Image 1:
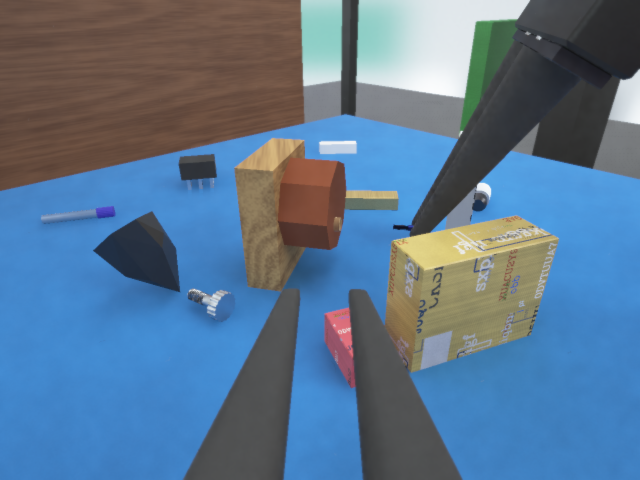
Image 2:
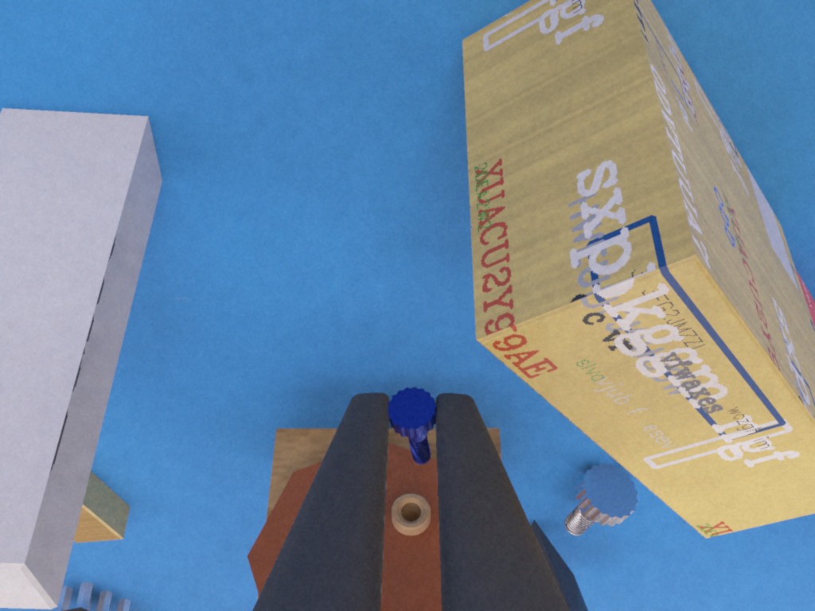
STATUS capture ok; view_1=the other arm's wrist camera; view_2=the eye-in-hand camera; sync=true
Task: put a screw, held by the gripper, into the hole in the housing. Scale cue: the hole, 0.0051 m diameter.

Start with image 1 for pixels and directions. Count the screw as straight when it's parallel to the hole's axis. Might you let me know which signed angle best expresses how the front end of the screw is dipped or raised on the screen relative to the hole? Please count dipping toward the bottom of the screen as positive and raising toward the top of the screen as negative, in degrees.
+2.3°
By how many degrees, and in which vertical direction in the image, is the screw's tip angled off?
2.3° down
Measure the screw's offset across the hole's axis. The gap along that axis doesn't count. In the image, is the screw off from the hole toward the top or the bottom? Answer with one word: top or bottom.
top
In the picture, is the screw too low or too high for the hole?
It's too high in the picture.
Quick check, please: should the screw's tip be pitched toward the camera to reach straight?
No
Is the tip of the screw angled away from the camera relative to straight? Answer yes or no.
no
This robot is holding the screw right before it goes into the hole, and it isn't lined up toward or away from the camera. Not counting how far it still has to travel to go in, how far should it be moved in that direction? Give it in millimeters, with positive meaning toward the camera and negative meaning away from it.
-4.2 mm
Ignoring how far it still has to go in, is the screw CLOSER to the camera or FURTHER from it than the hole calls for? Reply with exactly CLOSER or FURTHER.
CLOSER
